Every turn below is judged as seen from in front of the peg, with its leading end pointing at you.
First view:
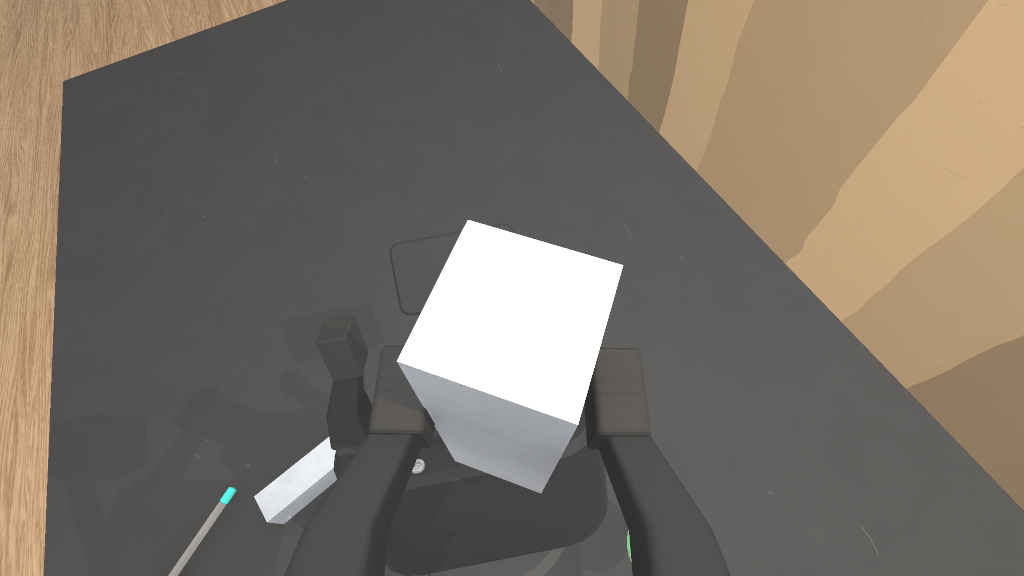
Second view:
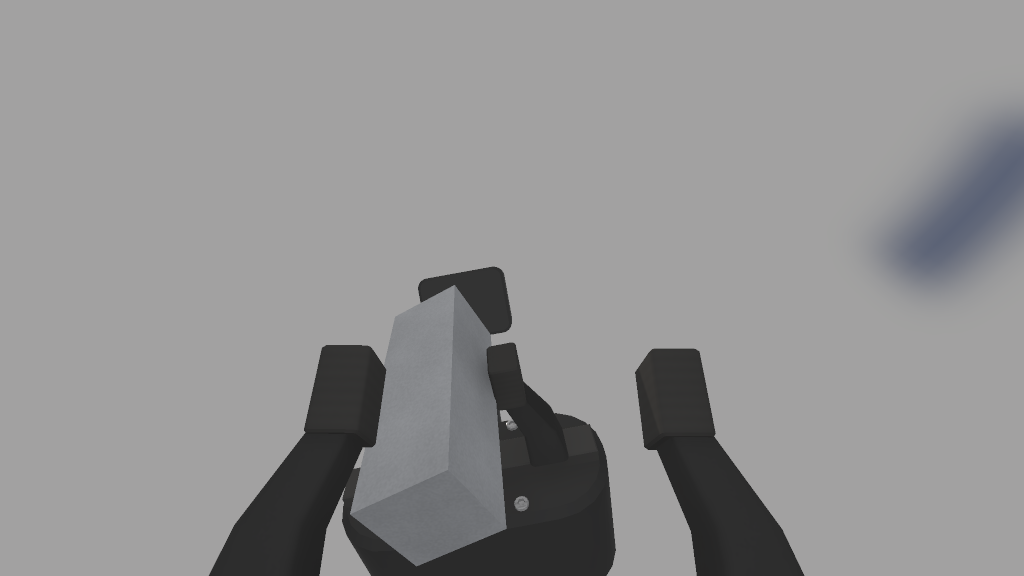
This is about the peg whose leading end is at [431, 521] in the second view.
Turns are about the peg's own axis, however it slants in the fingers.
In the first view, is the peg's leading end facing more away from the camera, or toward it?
away

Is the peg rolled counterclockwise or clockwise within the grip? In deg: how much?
19 degrees counterclockwise

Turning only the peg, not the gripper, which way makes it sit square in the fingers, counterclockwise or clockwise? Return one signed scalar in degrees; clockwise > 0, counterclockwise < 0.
19
